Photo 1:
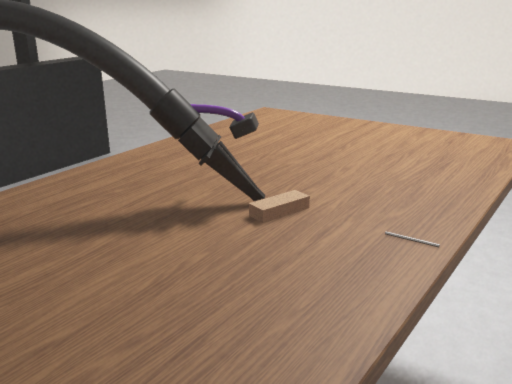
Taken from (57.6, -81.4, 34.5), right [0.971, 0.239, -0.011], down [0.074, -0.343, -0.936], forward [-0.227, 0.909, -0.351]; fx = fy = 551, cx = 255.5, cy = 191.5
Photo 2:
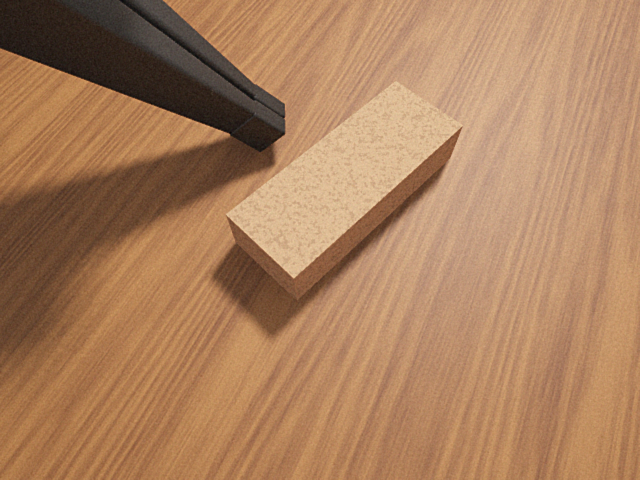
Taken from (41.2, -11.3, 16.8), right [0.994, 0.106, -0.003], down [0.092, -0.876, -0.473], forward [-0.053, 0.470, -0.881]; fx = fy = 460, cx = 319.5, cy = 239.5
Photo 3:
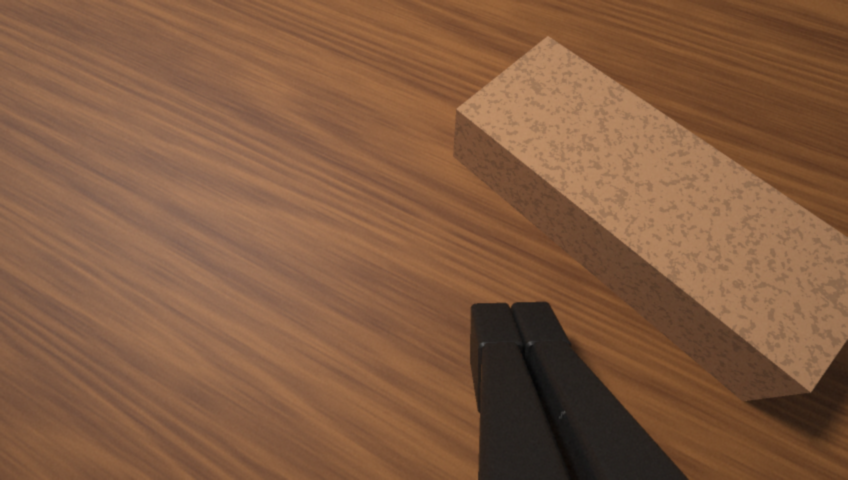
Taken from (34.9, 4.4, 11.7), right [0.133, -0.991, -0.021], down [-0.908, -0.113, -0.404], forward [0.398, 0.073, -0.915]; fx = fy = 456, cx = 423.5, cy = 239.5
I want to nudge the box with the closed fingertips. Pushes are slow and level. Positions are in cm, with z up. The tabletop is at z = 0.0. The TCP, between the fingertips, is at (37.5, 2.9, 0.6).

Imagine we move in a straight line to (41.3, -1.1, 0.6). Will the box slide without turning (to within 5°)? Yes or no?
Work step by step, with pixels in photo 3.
The push goes from (508, 334) to (666, 212).
In photo 3, it goes mostly right.
The center of mass is at (637, 203). Projected to the push's height, it's at (629, 211).
The push's line passes below the center of mass.
Pushing right, below the center of mass, turns it counterclockwise.
Answer: No
